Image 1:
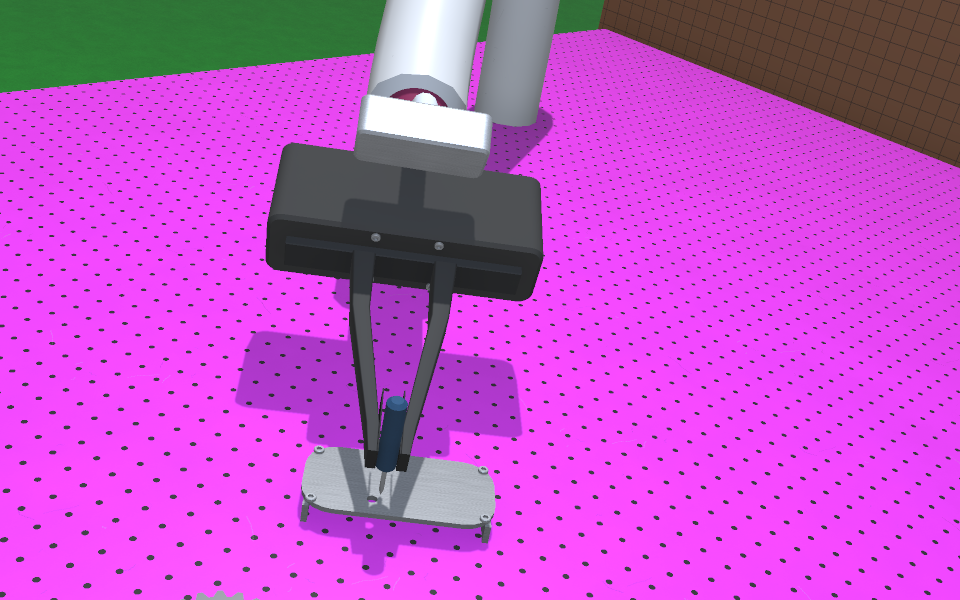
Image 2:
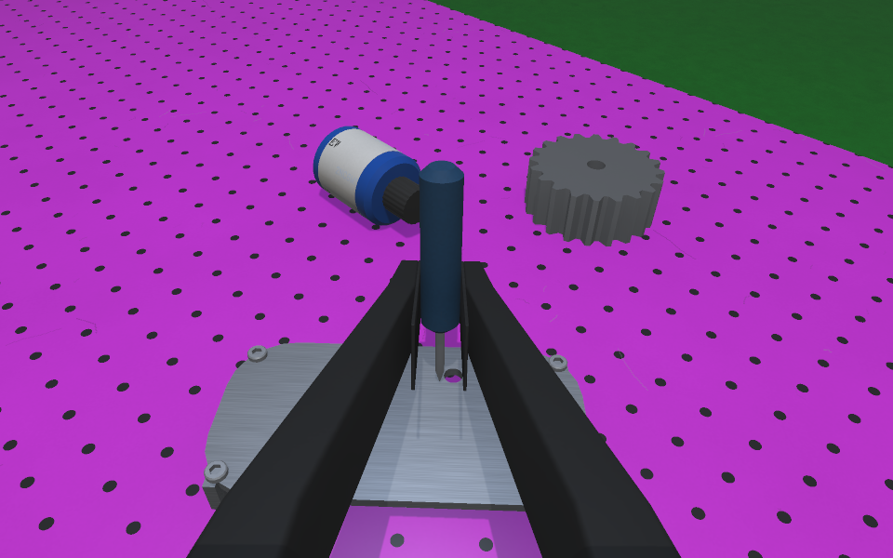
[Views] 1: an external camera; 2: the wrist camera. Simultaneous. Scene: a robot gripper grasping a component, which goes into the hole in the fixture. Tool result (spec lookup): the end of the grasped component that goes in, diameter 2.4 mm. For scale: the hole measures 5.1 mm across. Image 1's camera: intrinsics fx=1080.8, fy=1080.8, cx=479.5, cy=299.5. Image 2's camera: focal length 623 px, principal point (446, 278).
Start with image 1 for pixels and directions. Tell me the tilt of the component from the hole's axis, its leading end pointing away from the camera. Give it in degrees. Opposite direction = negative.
8
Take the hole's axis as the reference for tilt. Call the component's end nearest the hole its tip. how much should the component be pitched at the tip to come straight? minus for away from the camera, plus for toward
+8°
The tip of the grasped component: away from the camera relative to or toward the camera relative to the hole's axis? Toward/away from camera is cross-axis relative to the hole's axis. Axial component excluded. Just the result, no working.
Away
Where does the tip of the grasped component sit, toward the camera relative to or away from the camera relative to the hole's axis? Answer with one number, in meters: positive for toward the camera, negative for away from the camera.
-0.0031
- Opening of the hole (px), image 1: (372, 499)
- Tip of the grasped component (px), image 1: (380, 494)
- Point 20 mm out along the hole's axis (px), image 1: (377, 466)
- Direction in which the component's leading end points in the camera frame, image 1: [-0.18, 0.79, 0.58]
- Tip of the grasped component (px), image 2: (439, 380)
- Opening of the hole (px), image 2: (453, 375)
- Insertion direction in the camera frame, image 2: [-0.02, 0.76, 0.65]
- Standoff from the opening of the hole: 0.0011 m
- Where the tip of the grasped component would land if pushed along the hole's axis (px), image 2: (439, 383)
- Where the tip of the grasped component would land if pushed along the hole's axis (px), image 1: (380, 496)
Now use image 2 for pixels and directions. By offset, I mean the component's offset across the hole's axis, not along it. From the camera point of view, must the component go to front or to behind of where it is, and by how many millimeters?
To behind, 2.9 mm
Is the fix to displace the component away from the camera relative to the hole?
Yes
